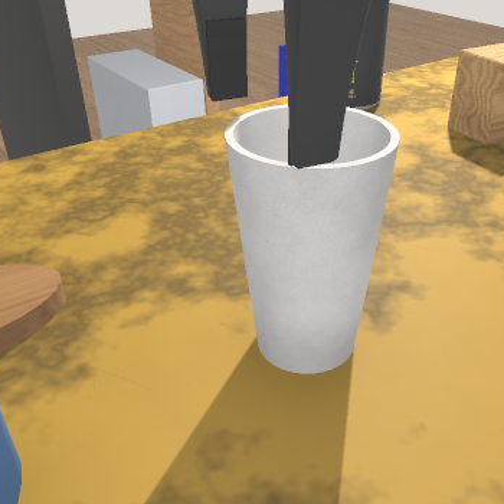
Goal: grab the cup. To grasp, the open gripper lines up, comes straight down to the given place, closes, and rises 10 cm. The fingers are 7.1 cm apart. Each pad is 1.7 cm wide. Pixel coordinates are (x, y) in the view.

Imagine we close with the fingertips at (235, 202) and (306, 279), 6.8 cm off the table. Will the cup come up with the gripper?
Yes
